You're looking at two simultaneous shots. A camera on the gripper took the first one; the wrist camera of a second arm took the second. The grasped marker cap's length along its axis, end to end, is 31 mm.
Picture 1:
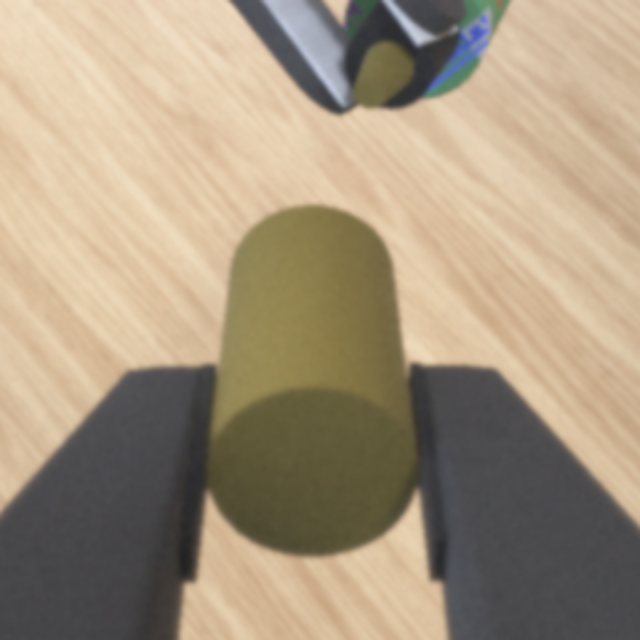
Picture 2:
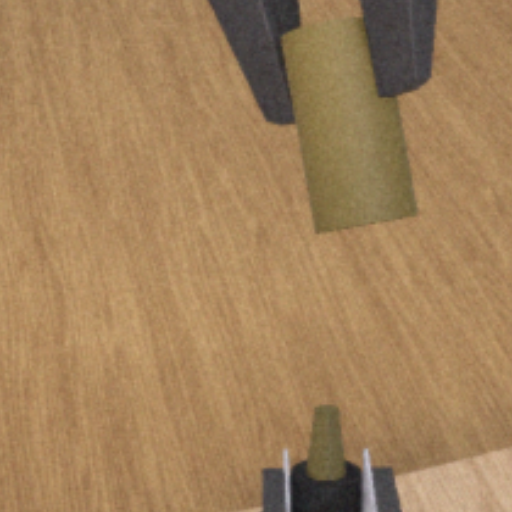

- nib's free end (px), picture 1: (369, 94)
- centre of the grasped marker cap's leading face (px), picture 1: (312, 277)
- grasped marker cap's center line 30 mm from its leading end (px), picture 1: (312, 469)
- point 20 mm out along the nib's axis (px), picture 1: (324, 157)
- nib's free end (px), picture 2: (326, 409)
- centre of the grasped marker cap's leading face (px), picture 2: (367, 225)
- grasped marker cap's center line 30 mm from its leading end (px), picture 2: (332, 34)
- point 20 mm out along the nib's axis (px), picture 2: (328, 282)
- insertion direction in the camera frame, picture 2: [0.00, 1.00, 0.07]
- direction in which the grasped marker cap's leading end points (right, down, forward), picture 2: [0.17, 0.98, -0.14]
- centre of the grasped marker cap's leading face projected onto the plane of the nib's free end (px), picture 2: (363, 391)
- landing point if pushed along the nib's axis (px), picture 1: (373, 174)
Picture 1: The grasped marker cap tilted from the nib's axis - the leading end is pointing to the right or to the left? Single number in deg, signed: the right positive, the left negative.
-15.3
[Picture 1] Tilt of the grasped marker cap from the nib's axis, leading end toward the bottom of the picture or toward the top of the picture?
up
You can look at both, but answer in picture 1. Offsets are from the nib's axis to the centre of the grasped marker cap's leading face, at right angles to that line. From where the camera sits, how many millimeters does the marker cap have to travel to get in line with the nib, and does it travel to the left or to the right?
0.6 mm, to the left
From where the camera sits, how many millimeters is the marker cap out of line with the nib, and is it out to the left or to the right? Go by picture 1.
0.6 mm, to the right
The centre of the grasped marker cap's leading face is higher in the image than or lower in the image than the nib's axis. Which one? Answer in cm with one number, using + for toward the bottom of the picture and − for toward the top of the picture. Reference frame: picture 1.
0.98
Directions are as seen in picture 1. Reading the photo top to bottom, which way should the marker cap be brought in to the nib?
Toward the top
